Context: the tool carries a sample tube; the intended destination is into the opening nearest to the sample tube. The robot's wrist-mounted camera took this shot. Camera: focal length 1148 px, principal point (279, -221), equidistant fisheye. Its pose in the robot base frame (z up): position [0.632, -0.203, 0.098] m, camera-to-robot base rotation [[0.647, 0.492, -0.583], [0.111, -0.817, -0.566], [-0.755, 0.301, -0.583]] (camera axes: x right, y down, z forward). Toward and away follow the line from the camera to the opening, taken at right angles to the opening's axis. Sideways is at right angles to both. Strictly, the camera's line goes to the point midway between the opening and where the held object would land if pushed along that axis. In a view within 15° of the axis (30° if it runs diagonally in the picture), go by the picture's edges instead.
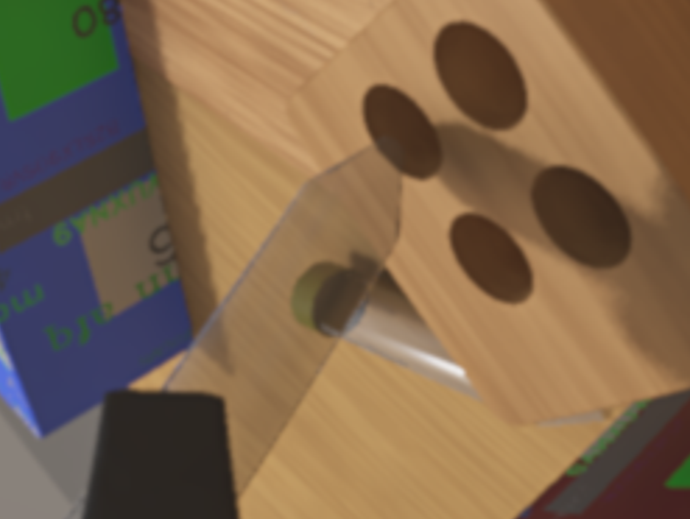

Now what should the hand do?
Swing the sample tube's back end 20° toward the top of the picture and 6° away from the viewer, pivoting on its leading end. Move the sample tube 0.6 mm toward the top of the picture. Then guide it straight in.
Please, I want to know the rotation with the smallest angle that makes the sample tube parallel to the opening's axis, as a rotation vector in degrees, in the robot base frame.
[-2, -21, 0]
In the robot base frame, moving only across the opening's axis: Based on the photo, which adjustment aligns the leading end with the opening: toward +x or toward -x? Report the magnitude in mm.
0.8 mm -x
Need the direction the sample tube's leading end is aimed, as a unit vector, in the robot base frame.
[-0.35, 0.04, -0.93]
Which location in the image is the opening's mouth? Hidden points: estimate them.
(400, 132)
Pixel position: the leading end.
(391, 146)
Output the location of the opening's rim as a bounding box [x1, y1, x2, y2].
[361, 83, 442, 180]
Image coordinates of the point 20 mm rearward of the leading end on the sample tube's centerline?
(302, 288)
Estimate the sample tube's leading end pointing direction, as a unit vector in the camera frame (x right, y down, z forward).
[0.48, -0.49, 0.73]
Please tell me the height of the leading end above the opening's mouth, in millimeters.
2.3
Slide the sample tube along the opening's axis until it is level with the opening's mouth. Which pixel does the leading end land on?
(406, 136)
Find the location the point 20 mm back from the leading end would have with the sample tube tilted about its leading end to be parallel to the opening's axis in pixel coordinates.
(245, 242)
